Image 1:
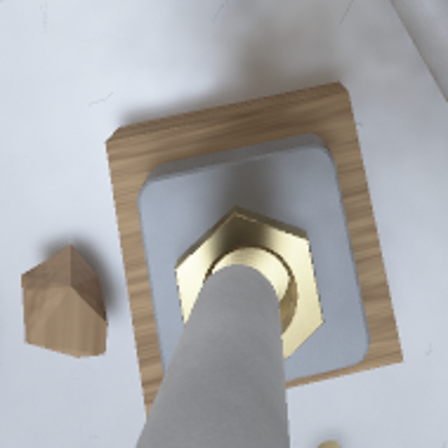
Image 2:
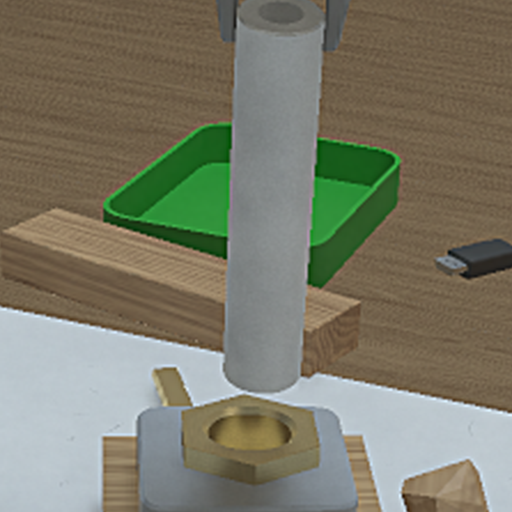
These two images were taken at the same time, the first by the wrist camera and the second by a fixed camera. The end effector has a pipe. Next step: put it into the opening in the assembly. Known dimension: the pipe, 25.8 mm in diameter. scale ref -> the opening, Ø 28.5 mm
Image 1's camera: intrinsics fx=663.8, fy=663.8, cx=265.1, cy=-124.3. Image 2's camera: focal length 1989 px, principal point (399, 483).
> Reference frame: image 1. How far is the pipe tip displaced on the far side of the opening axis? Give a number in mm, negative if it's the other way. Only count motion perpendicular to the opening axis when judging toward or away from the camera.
-6.1

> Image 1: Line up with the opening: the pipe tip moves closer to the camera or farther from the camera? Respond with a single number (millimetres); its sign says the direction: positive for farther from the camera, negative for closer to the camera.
6.1

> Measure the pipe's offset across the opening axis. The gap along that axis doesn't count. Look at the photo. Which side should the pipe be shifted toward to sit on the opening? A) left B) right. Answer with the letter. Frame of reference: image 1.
B

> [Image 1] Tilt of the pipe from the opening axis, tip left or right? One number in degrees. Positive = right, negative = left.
2

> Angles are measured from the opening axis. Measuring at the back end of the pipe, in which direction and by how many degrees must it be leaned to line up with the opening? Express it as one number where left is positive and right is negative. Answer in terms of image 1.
-2°

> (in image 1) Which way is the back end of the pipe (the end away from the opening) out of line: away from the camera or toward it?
Toward it
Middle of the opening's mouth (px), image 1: (249, 296)
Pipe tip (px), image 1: (237, 313)
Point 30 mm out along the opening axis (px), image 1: (249, 344)
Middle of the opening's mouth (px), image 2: (250, 427)
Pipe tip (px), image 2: (261, 370)
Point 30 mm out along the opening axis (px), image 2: (253, 347)
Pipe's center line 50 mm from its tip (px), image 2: (268, 244)
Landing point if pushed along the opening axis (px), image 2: (259, 436)
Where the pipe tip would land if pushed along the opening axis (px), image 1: (238, 276)
